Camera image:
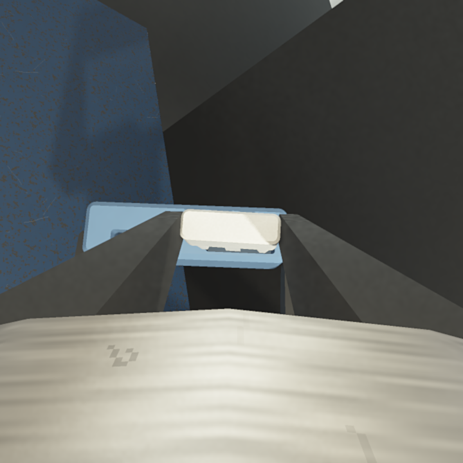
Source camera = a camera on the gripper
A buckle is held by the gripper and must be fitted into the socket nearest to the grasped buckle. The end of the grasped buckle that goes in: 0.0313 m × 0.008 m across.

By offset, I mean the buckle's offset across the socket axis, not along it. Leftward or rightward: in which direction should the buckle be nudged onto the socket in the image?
Rightward

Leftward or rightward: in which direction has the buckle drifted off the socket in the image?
Leftward

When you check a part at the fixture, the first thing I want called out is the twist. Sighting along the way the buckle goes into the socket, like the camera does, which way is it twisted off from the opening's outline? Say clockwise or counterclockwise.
clockwise

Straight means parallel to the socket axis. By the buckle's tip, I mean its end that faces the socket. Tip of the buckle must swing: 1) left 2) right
1

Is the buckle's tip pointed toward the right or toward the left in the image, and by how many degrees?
Toward the right, 3°

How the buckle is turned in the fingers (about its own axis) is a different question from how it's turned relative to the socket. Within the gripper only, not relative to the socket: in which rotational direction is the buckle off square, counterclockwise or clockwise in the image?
Clockwise

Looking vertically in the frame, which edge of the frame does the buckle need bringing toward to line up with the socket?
The top edge

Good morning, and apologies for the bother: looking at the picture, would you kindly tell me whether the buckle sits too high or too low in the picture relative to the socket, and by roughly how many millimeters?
Too low, by 0.9 mm
